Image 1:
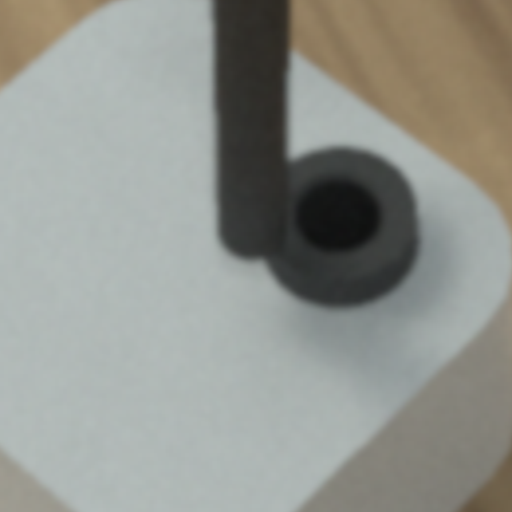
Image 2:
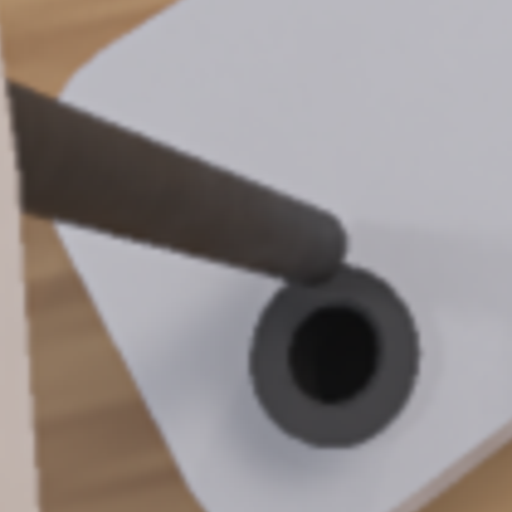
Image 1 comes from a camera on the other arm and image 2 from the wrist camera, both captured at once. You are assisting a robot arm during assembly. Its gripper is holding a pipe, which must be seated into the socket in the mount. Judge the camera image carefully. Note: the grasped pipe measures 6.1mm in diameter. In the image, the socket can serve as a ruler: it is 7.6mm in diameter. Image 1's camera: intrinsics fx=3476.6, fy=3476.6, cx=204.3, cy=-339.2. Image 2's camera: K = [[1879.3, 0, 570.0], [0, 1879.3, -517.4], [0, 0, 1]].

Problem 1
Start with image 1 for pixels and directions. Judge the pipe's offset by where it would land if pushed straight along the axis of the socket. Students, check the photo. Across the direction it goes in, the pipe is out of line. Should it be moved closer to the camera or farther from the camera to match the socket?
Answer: Farther
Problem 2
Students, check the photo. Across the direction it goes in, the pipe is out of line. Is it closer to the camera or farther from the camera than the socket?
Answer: Closer
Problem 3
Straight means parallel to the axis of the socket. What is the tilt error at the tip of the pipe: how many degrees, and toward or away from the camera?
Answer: 7.3° away from the camera
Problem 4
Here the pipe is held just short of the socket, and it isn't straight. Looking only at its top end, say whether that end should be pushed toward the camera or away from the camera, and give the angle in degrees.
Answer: Away from the camera, 7.3°
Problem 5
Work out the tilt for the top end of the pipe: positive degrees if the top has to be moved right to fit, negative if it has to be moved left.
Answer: -3.3°
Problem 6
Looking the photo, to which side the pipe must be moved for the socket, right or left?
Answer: Right
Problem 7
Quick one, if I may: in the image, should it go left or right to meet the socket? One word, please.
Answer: right
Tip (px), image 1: (252, 228)
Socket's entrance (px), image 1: (338, 212)
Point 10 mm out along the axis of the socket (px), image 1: (332, 145)
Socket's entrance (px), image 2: (332, 353)
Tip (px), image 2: (312, 247)
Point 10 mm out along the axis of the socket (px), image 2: (318, 342)
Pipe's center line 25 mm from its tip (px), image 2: (222, 217)
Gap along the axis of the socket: 3 mm
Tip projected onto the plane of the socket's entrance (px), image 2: (316, 251)
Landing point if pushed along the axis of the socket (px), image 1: (254, 248)
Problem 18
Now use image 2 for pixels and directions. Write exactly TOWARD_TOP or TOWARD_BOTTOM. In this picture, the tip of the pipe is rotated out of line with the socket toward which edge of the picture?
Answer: TOWARD_TOP
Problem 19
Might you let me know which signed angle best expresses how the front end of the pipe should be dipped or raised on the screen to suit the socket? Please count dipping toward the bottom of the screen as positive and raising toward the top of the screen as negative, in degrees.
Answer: +2.4°
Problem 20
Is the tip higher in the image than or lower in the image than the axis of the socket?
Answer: Higher
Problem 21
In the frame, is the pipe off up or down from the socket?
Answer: up
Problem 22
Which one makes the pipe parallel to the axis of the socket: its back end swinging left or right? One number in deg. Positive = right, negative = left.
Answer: 7.7
